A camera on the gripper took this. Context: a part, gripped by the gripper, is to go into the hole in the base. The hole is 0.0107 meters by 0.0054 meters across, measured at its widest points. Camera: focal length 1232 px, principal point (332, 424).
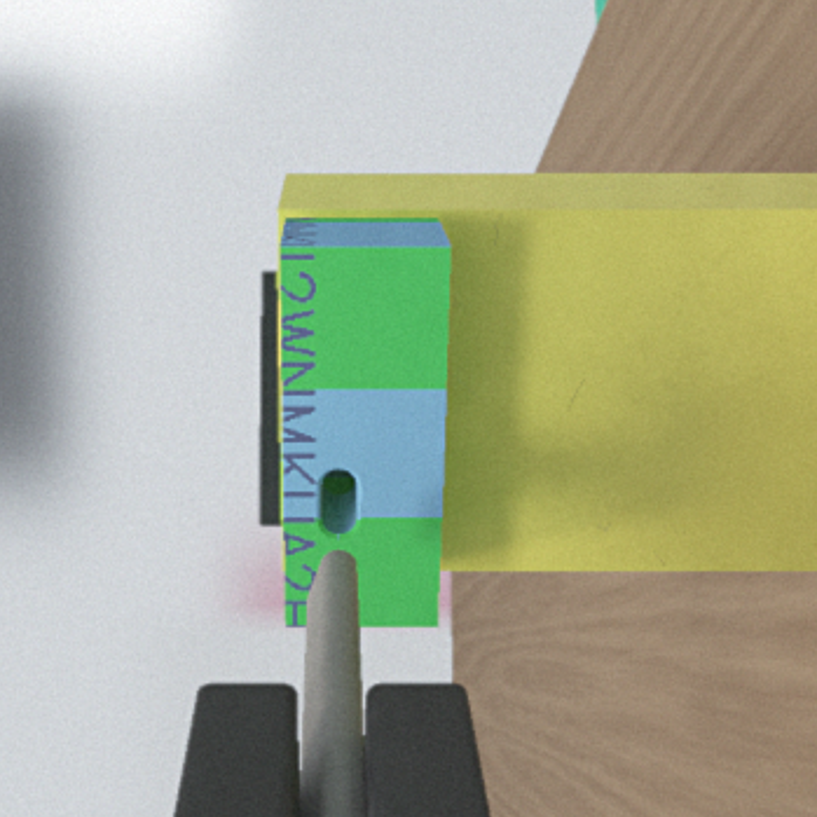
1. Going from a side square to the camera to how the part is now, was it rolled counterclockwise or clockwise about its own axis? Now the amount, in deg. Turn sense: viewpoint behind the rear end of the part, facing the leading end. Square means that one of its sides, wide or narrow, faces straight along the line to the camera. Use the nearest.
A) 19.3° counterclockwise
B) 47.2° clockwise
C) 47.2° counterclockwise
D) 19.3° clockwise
D
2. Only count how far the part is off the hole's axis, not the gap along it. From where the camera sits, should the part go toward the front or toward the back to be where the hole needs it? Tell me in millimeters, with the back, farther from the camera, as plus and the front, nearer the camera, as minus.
-1.1 mm
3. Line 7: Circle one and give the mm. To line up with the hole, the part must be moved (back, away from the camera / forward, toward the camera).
Forward, toward the camera, 1.1 mm
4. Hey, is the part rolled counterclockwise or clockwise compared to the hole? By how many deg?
Clockwise, 19.3°
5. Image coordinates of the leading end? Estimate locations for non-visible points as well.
(332, 583)
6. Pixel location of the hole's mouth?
(339, 503)
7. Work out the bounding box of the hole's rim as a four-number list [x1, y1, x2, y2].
[321, 470, 357, 535]
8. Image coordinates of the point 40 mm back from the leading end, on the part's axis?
(332, 764)
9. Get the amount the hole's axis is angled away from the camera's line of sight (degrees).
23.5°
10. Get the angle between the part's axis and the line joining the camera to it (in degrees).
27.1°
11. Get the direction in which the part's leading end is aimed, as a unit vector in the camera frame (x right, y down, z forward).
[0.00, -0.34, 0.94]
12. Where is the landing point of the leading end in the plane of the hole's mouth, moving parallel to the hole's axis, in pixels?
(332, 510)
